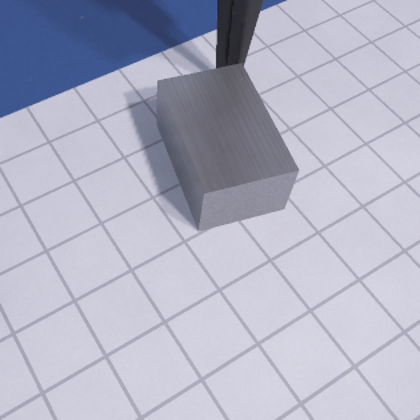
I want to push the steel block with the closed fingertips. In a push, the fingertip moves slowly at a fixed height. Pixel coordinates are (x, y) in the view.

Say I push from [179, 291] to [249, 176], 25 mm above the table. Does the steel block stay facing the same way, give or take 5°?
No.
